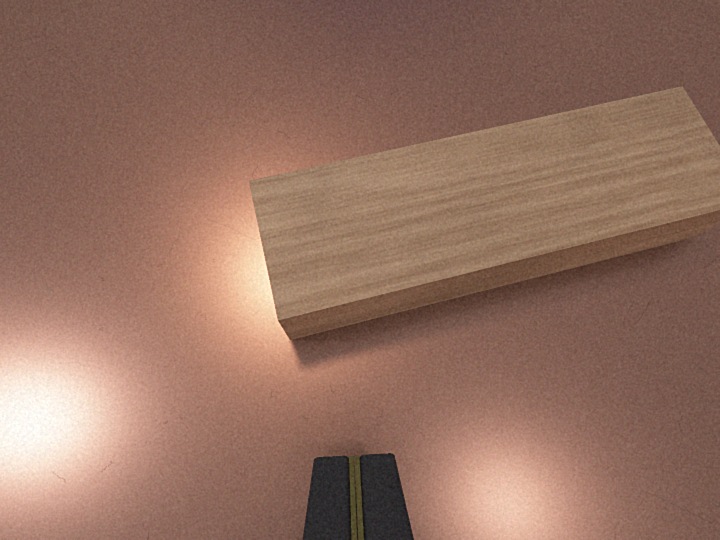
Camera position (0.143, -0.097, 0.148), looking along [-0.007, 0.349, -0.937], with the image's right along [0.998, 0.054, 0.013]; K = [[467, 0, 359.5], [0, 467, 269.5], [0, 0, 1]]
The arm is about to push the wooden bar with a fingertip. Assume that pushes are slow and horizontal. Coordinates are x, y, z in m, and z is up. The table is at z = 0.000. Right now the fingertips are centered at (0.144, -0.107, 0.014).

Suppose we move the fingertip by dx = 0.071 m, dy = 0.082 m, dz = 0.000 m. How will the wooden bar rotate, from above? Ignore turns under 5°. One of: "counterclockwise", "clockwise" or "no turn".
counterclockwise

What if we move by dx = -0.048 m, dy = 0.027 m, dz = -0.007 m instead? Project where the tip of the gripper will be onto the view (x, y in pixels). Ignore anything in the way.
(198, 374)

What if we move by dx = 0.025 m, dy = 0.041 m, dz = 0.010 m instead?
(455, 328)
